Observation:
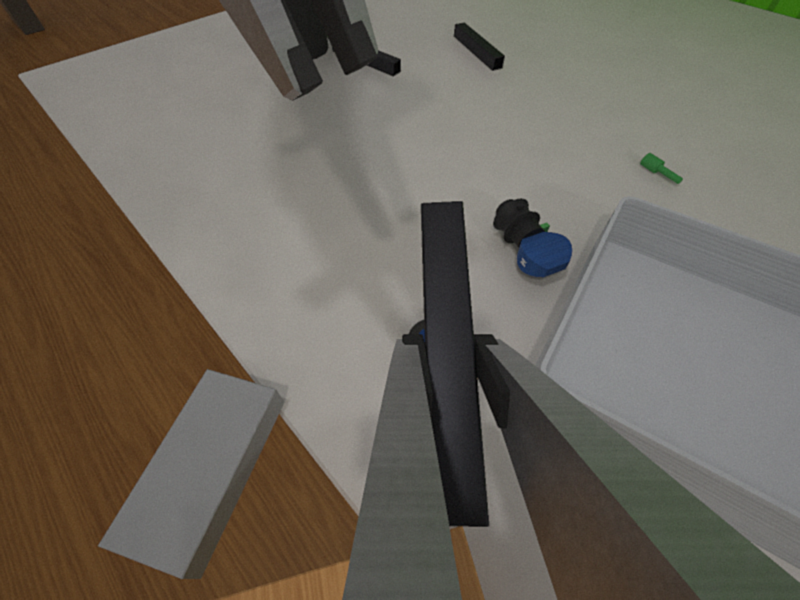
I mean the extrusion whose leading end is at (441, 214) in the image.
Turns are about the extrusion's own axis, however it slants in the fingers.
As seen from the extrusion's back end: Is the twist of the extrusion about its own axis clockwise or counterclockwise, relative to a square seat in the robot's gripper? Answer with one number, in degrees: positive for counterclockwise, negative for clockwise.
+4.3
